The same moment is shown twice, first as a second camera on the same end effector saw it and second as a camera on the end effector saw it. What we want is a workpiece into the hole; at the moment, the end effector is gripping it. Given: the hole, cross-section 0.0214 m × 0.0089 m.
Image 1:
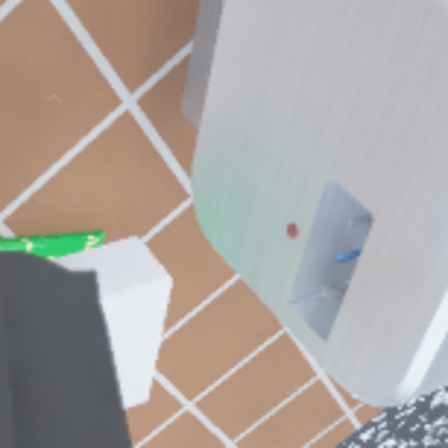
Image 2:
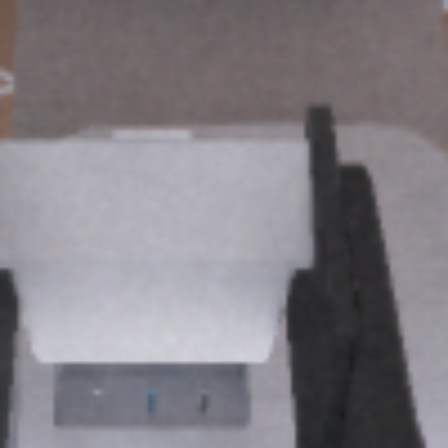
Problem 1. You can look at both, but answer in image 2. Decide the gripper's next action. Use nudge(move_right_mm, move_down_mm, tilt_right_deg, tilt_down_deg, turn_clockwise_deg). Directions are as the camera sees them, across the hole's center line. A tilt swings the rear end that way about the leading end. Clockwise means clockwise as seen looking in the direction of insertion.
nudge(0.0, 0.0, 0, 0, 0)
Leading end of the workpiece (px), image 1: (142, 321)
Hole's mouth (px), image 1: (327, 263)
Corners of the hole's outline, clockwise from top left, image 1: (328, 175), (375, 216), (326, 344), (286, 302)
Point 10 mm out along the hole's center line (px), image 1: (262, 283)
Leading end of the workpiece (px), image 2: (151, 318)
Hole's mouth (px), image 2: (151, 388)
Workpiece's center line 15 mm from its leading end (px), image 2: (151, 265)
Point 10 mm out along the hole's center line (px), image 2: (151, 365)
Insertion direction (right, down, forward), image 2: [0.00, 0.32, 0.95]
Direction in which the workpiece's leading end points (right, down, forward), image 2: [0.00, 0.32, 0.95]
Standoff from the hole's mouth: 27.4 mm
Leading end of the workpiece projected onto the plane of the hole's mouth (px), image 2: (151, 388)
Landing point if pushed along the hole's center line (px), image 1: (327, 263)
